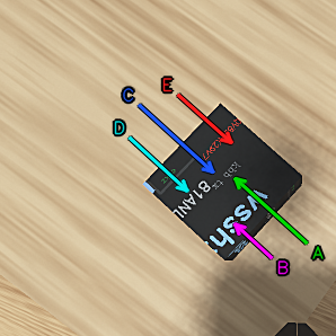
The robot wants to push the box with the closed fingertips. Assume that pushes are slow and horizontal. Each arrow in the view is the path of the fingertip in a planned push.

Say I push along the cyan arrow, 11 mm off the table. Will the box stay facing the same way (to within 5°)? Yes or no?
No
